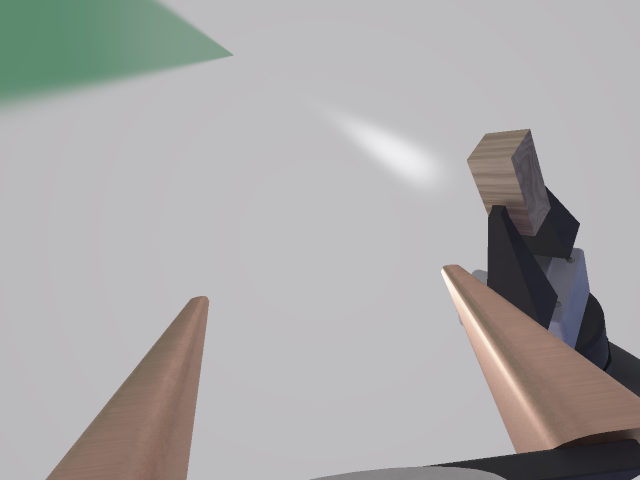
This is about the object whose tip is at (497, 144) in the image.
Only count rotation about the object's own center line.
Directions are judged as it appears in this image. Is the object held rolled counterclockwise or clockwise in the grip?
Clockwise
